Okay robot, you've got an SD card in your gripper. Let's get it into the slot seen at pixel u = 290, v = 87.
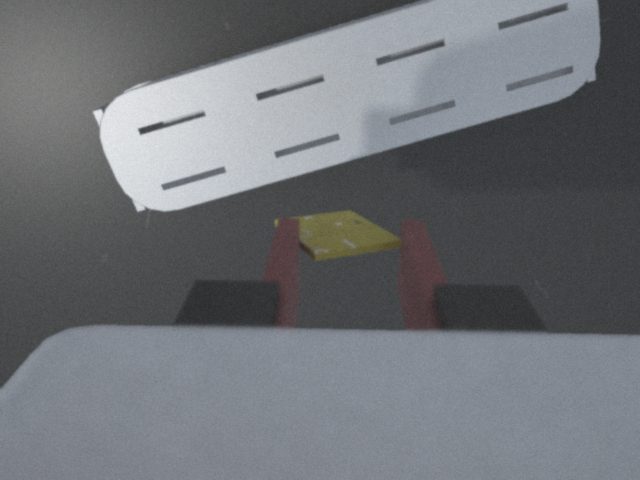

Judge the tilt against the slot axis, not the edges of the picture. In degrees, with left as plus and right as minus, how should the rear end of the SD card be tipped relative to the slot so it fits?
+18°
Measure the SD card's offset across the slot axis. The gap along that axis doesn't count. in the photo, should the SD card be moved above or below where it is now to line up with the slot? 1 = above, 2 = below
1
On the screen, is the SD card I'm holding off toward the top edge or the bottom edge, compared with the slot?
bottom
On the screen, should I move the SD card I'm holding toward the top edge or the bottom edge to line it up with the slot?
top
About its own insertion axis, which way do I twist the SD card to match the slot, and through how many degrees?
Counterclockwise, through 16 degrees.
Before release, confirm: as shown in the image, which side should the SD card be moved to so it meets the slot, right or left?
Left
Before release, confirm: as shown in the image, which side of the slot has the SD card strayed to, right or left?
Right
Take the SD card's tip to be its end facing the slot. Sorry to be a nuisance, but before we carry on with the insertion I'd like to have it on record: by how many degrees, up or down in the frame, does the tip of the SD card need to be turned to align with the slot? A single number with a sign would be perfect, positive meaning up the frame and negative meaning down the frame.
+5°
